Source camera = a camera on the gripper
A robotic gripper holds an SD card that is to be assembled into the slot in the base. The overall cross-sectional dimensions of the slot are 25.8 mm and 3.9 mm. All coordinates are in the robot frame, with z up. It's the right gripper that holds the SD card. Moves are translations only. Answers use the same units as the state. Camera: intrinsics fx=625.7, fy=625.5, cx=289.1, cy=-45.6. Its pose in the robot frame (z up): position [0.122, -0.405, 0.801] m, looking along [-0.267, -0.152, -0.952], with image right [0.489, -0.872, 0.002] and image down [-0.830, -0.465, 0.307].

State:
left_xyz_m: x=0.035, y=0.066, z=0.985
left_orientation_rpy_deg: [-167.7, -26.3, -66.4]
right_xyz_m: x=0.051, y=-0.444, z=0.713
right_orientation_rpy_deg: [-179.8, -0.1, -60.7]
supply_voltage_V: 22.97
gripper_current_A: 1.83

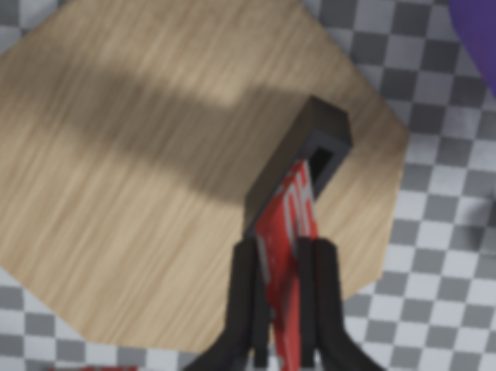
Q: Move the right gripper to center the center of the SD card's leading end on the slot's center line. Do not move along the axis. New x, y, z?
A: x=0.051, y=-0.441, z=0.713
